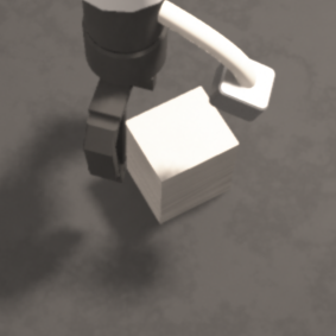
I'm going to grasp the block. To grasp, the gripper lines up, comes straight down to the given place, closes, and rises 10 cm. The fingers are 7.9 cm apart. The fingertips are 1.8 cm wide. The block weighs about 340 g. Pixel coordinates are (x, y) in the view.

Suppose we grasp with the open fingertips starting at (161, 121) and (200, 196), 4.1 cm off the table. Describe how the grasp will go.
It's held firmly, and lifts cleanly.
